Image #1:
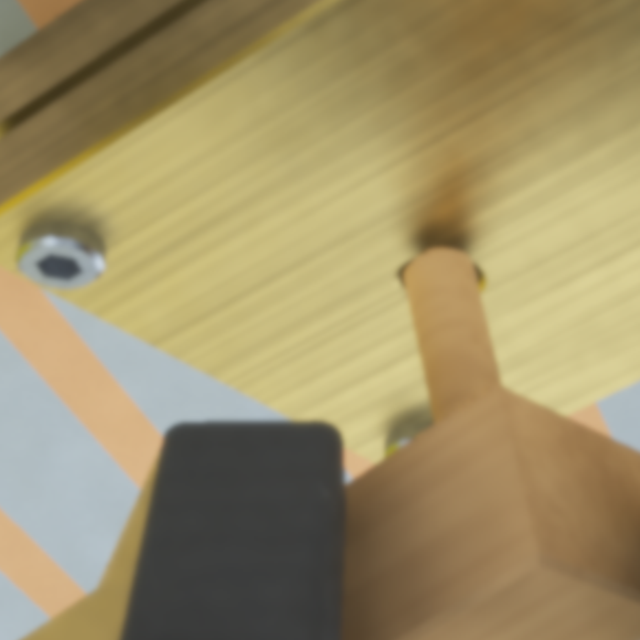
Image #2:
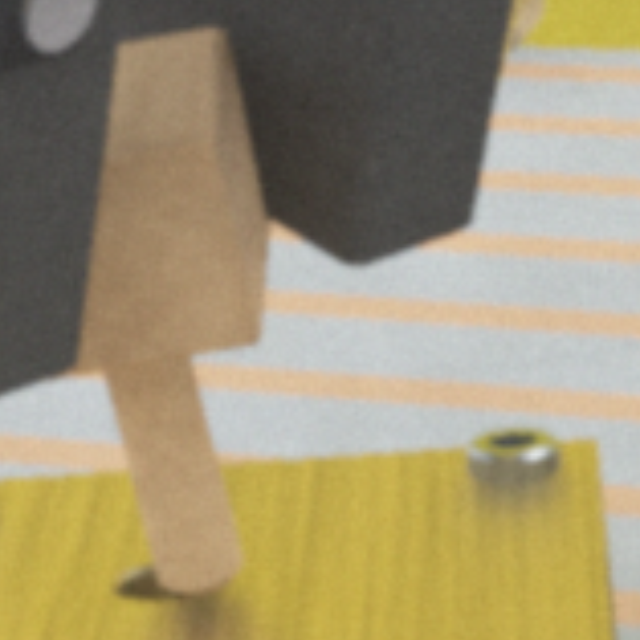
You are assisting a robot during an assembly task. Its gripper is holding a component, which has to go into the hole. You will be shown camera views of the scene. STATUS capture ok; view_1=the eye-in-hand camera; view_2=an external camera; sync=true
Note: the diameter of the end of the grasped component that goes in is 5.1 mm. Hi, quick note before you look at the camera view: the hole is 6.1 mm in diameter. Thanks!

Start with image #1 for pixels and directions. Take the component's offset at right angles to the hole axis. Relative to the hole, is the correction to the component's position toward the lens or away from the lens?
Away from the lens

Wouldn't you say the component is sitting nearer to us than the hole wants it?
Yes

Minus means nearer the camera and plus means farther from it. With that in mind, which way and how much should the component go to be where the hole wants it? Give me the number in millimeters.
+3 mm

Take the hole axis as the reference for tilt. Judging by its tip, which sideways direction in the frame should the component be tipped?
Right

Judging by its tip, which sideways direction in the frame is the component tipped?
Left

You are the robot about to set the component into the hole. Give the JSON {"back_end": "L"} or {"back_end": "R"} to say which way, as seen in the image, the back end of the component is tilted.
{"back_end": "R"}
